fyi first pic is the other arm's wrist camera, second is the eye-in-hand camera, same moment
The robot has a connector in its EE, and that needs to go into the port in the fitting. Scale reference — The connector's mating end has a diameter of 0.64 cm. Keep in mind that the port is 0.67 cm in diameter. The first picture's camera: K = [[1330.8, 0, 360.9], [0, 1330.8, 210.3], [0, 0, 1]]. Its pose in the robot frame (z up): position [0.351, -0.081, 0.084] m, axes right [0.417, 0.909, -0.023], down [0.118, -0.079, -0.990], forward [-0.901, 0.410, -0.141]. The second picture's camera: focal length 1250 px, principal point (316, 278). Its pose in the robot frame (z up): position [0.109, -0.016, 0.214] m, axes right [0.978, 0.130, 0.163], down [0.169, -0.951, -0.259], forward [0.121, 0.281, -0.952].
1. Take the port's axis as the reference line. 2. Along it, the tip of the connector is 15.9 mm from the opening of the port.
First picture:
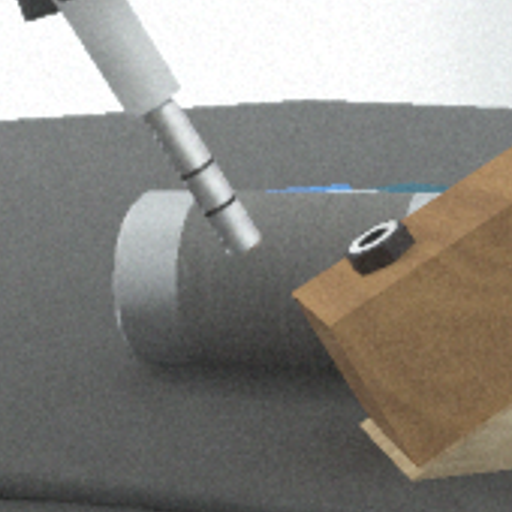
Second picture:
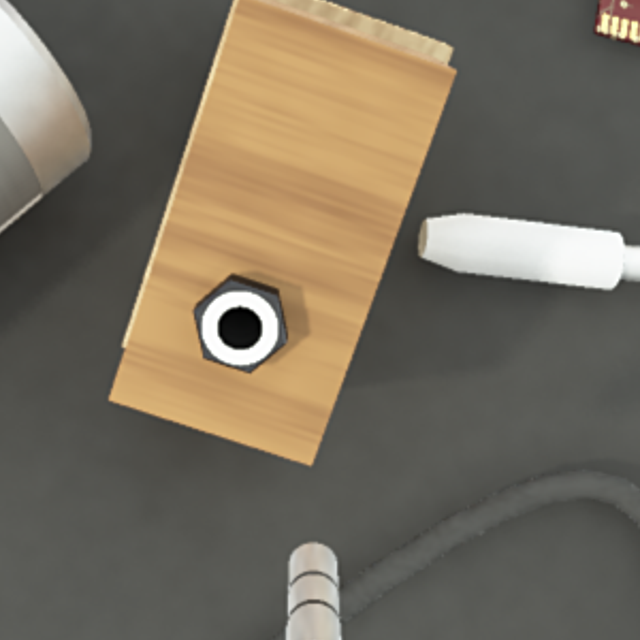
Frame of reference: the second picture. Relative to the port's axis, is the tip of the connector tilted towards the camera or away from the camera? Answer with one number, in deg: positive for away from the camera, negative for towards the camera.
0
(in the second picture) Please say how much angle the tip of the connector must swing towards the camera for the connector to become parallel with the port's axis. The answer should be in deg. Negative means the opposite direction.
0
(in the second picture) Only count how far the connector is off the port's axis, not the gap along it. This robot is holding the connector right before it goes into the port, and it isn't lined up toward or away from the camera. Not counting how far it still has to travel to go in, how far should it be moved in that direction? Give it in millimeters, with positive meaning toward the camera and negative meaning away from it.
+26.8 mm
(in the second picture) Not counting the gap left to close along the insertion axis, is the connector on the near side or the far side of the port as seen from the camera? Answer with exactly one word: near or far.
far
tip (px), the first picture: (248, 250)
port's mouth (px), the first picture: (373, 237)
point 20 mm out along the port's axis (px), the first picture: (320, 149)
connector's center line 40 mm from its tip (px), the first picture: (123, 51)
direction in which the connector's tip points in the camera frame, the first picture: [0.50, 0.83, 0.26]
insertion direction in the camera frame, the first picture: [0.50, 0.83, 0.25]
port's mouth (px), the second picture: (240, 328)
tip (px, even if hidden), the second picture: (313, 561)
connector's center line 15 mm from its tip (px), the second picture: (313, 617)
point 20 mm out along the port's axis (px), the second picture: (230, 371)
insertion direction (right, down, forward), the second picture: [0.00, -0.23, 0.97]
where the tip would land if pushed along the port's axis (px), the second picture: (313, 512)
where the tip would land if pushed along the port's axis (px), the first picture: (295, 324)
